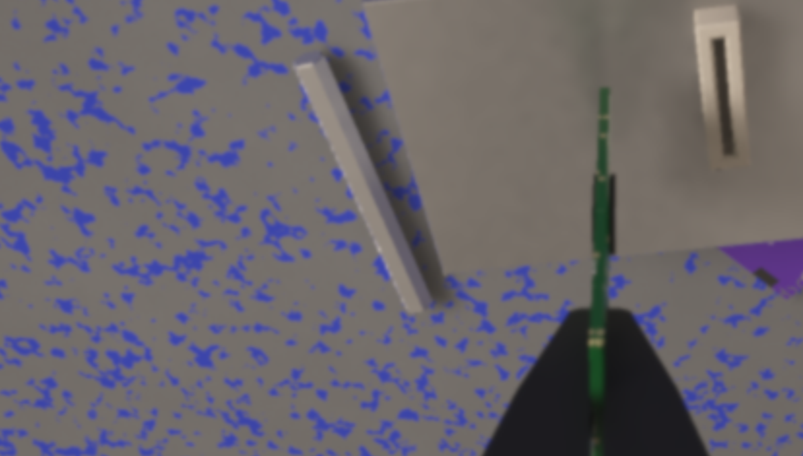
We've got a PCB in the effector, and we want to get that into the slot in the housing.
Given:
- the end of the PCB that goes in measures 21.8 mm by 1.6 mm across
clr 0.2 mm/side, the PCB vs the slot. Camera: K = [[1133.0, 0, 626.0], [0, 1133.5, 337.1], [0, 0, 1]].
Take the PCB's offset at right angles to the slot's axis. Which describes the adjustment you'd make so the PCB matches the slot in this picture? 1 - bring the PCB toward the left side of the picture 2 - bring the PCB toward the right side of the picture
2

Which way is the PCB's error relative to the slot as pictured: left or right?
Left

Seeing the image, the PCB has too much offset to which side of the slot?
The left

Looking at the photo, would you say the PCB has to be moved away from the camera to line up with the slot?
No

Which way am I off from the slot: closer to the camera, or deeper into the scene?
Deeper into the scene.

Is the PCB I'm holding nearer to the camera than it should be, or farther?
It's farther than it should be.

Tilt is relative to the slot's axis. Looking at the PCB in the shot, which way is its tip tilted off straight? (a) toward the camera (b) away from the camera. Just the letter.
b

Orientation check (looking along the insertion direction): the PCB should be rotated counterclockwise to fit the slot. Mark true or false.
True
